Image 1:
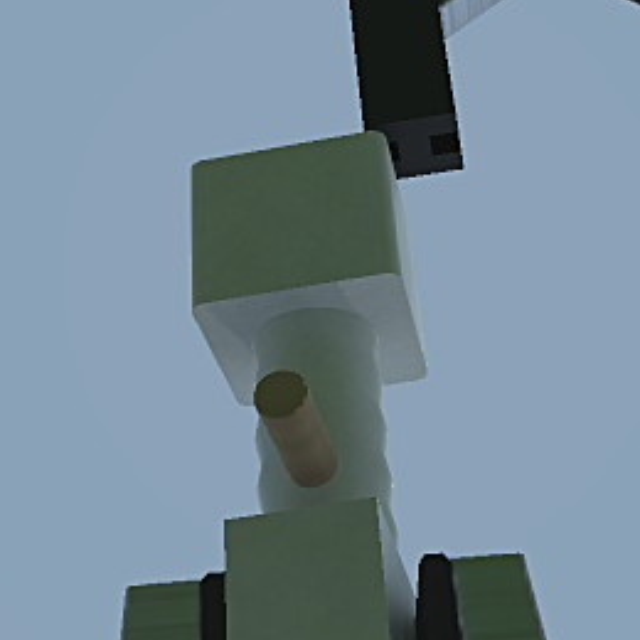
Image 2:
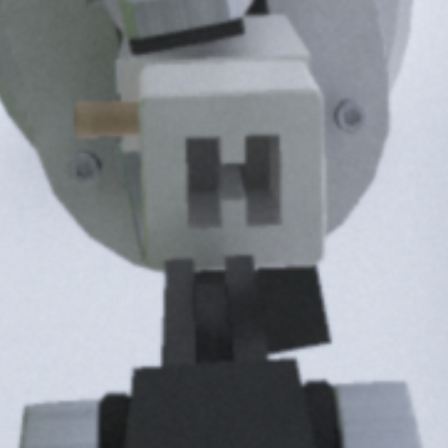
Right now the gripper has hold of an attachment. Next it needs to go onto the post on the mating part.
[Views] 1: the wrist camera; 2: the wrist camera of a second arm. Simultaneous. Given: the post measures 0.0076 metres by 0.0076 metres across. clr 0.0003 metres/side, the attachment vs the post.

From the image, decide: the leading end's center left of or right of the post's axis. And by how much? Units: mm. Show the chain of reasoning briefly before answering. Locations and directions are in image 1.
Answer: Leading end at (305, 203), post at (414, 148)
Gap along the axis ≈ 1.9 mm
Pushed straight on, it lands at (303, 185)
Its miss has a component of 114.2 px left
Scale that way ≈ 11.81 px/mm
Offset = 114.2 / 11.81 = 9.7 mm
Final answer: left, 9.7 mm
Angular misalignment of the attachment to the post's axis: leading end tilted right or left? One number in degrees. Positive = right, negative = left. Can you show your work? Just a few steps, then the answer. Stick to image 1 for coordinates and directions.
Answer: Leading end at (305, 203)
30 mm back along its center line: (328, 528)
If it were straight, that would be at (331, 532)
The difference has a component of 2.4 px left
At about 13.73 px/mm, that's 2.4 / 13.73 = 0.2 mm
Its tail end leans asin(0.2 / 30) = 0° that way
Final answer: 0
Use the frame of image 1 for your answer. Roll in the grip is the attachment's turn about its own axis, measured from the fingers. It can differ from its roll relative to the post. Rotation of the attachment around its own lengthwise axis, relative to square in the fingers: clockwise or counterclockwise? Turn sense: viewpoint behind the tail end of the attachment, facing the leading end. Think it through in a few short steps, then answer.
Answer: Across its leading end, its midline runs from (213, 219) to (398, 187)
Square in the fingers, that would run from (210, 209) to (400, 196)
So it's rolled about 10° counterclockwise
Final answer: counterclockwise
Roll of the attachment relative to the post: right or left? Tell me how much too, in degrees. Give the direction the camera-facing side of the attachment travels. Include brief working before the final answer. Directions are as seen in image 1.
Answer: Across its leading end, its midline runs from (213, 219) to (398, 187)
Matched to the post, that would run from (212, 217) to (399, 188)
So it's rolled about 1° left
Final answer: left, 1 degree
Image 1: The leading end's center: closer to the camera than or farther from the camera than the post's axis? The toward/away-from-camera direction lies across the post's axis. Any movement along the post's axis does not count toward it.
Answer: farther
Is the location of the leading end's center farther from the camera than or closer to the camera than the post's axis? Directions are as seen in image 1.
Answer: farther
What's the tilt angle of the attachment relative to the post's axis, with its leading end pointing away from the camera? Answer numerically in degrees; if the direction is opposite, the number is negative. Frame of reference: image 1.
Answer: 1
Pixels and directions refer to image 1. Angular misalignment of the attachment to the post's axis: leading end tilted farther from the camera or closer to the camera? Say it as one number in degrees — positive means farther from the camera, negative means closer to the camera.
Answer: 1
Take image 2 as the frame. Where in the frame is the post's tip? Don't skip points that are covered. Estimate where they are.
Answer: (211, 298)
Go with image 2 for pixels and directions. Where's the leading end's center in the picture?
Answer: (233, 181)
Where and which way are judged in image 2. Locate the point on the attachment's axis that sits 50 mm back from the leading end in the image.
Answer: (210, 75)
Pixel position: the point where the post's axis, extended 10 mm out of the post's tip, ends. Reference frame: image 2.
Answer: (209, 262)
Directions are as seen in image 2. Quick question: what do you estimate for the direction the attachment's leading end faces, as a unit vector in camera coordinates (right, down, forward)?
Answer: [0.07, 0.19, -0.98]
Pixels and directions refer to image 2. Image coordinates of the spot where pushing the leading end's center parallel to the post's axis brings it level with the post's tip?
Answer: (234, 187)
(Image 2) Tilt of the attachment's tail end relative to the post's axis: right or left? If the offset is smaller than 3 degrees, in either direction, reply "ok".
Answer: ok
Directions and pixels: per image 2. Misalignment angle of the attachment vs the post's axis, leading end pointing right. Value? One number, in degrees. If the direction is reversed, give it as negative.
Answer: 1
